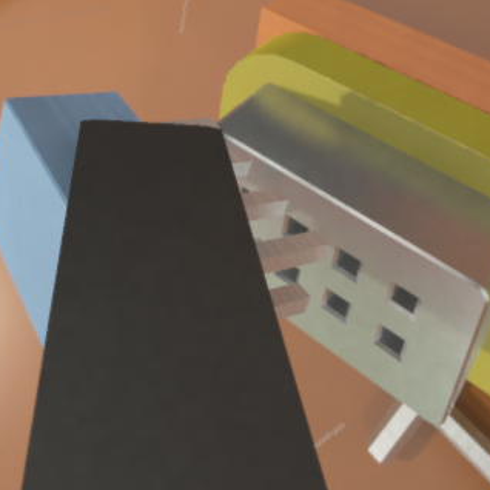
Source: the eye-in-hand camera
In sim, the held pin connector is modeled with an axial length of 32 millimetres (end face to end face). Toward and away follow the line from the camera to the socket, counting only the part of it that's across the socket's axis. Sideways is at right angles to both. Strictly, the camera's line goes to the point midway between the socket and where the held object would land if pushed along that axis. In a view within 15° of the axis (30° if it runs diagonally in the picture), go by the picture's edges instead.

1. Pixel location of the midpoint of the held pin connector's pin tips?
[253, 206]
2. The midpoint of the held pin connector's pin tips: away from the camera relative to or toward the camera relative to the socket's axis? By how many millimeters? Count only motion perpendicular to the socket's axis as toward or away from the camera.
Toward, 6.8 mm
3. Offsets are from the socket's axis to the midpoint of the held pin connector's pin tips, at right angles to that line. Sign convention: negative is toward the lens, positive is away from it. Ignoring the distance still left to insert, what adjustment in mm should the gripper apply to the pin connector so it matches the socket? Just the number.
6.8
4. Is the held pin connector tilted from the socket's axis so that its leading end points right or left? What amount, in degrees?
Right, 24°
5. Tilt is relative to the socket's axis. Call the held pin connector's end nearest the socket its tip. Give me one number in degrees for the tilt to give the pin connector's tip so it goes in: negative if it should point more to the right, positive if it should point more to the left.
+24°
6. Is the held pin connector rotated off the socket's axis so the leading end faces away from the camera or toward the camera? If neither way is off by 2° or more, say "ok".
Away
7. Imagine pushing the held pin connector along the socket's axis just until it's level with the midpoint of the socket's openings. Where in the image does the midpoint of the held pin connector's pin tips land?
[276, 183]
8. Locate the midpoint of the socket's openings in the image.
[315, 268]
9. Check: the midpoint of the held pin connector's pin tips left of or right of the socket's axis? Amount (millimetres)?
Left, 11.2 mm
